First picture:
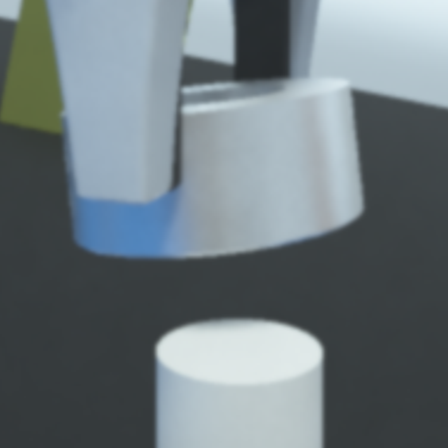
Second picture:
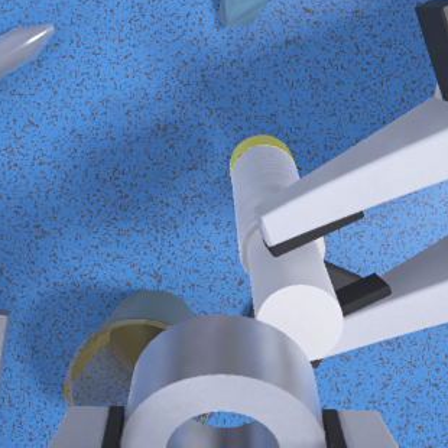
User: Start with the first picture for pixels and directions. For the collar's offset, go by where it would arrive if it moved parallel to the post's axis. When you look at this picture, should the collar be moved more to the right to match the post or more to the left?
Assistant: right
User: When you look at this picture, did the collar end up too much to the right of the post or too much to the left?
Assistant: left
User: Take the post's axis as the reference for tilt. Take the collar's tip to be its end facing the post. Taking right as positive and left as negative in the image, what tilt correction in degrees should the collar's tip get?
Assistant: -6°
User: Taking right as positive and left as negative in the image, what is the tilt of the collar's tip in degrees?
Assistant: 6°
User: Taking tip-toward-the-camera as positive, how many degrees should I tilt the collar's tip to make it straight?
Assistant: -4 degrees
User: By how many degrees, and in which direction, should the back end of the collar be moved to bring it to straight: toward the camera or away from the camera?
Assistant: 4°, toward the camera
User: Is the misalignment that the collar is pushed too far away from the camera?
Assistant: Yes
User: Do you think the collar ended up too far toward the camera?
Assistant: No
